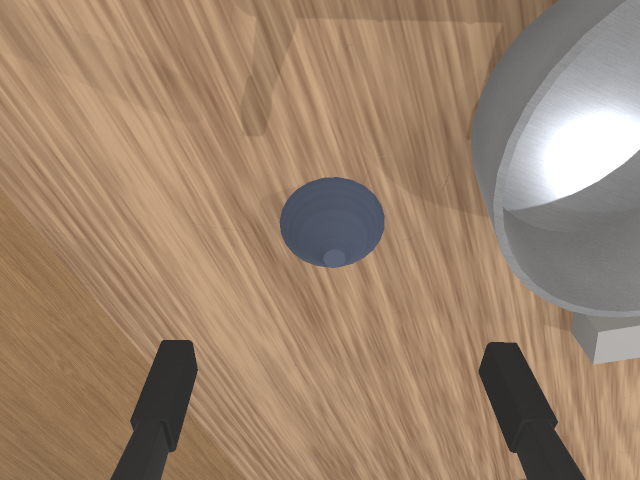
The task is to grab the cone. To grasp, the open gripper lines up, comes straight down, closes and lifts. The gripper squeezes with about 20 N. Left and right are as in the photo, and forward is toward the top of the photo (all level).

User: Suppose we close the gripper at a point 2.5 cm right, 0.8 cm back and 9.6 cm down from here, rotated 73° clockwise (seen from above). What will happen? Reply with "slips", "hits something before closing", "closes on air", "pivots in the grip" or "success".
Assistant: slips
